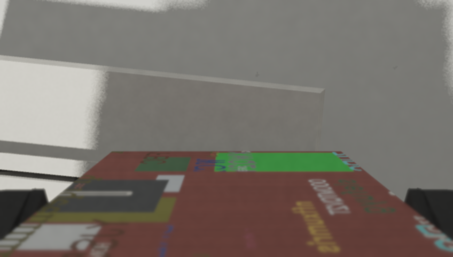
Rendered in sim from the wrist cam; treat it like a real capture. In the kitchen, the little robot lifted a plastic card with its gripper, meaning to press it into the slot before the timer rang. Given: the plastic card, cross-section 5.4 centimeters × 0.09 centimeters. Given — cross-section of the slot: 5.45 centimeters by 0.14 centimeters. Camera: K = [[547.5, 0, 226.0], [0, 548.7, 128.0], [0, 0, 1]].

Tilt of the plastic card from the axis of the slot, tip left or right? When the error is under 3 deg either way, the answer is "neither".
neither
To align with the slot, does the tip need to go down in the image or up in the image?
Down
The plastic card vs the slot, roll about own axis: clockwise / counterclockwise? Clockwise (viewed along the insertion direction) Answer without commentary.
Counterclockwise
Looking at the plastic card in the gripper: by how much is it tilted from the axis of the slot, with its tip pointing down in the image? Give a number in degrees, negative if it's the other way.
-10
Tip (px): (226, 152)
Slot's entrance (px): (92, 181)
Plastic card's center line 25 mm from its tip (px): (226, 175)
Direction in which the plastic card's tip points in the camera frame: [0.00, -0.13, 0.99]
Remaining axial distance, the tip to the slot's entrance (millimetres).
Unclear when looking along the axis: about 0 to 10 mm. A look from the side would settle it.
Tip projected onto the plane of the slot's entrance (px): (226, 153)
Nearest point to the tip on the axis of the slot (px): (87, 182)
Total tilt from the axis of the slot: 10 deg
